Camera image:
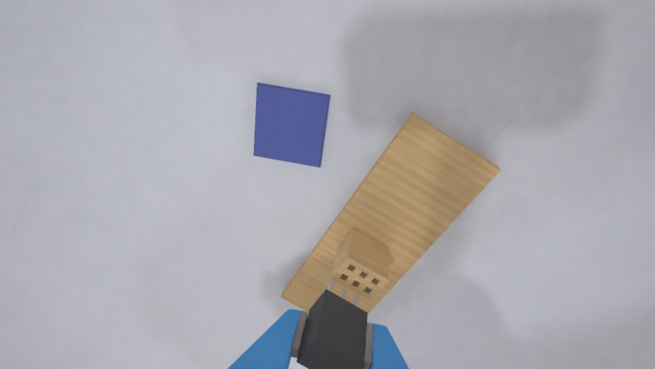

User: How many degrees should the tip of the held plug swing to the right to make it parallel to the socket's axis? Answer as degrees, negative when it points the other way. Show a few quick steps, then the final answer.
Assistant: Tip at (340, 294)
30 mm back along its center line: (329, 365)
If it were straight, that would be at (329, 367)
The difference has a component of 0.0 px to the left
At about 3.52 px/mm, that's 0.0 / 3.52 = 0.0 mm
Its rear end leans asin(0.0 / 30) = 0° that way
Answer: 0
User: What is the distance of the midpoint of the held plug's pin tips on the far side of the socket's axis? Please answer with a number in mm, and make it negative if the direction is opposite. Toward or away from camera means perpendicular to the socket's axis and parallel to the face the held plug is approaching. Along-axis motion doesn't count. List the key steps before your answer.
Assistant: Tip at (340, 294), socket at (359, 279)
Gap along the axis ≈ 5.7 mm
Pushed straight in, it lands at (342, 283)
Its miss has a component of 6.2 px further from the camera
Scale that way ≈ 2.14 px/mm
Offset = 6.2 / 2.14 = 2.9 mm
Answer: 2.9
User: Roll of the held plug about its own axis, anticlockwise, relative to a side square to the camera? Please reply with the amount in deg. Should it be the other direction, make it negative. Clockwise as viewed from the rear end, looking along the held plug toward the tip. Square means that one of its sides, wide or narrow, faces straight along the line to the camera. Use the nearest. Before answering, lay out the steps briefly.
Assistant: Across its tip, its midline runs from (326, 286) to (354, 302)
Square to the camera, that would run from (324, 291) to (356, 297)
So it's rolled about 25° clockwise
Answer: -25
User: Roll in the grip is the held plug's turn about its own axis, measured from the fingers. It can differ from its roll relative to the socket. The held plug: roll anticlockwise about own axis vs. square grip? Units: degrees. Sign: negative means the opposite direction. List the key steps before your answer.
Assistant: Across its tip, its midline runs from (326, 286) to (354, 302)
Square in the fingers, that would run from (324, 291) to (356, 297)
So it's rolled about 25° clockwise
Answer: -25
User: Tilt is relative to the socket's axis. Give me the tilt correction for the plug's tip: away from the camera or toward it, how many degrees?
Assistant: Toward the camera, 2°
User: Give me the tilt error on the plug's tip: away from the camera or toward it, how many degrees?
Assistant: Away from the camera, 2°
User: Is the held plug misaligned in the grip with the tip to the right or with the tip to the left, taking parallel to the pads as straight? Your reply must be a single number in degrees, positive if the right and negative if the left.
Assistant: 0
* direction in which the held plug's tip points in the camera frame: [0.13, -0.41, 0.90]
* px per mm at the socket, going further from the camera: 2.2
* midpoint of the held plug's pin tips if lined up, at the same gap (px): (358, 290)
